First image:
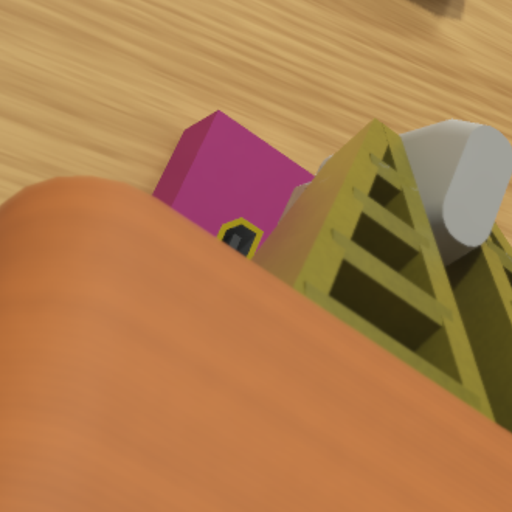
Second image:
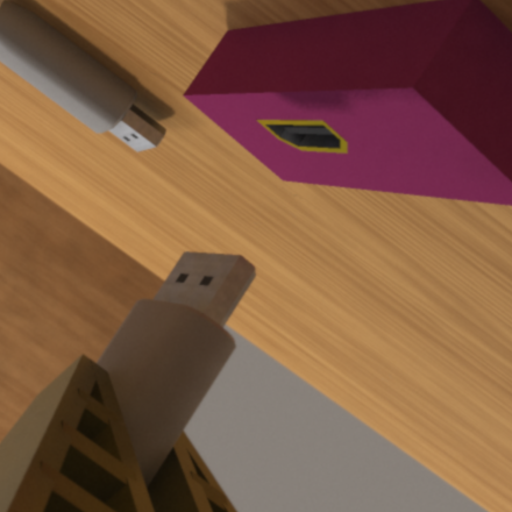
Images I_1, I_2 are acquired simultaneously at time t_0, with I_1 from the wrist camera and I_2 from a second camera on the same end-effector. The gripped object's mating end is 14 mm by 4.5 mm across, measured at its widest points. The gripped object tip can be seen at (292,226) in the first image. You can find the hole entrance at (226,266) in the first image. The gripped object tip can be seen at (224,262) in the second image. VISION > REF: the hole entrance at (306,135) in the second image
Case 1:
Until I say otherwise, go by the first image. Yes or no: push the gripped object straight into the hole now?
No. Swing the gripped object's rear end 5° up in the image and 3° away from the camera, pivoting on its tip. Shift the gripped object 1.8 mm down in the image. Then push it straight in.
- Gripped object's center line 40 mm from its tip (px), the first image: (479,184)
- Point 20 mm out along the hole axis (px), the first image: (298,238)
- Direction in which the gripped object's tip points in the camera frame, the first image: [-0.56, 0.24, 0.79]
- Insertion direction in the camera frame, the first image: [-0.57, 0.33, 0.75]
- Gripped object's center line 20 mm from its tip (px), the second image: (140,392)
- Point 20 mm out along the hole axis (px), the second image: (219,264)
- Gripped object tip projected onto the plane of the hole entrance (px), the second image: (306,141)
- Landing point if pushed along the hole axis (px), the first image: (224,253)
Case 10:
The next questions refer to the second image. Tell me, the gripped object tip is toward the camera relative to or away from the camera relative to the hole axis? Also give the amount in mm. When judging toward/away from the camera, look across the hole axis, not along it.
Away, 1.8 mm
